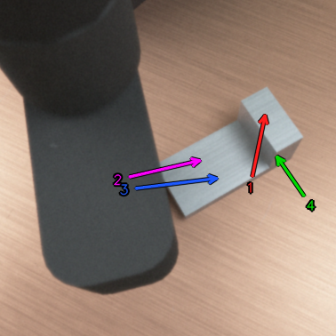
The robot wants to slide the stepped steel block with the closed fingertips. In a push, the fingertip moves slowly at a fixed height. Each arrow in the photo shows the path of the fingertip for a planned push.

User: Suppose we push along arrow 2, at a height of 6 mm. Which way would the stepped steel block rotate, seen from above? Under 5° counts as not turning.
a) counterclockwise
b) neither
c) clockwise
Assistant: b
